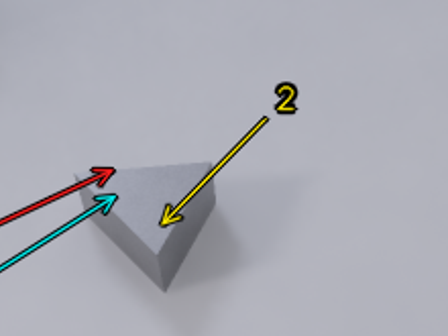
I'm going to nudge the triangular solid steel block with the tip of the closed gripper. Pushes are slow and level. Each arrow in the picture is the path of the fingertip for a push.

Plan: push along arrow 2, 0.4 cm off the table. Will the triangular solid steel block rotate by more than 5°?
Yes.
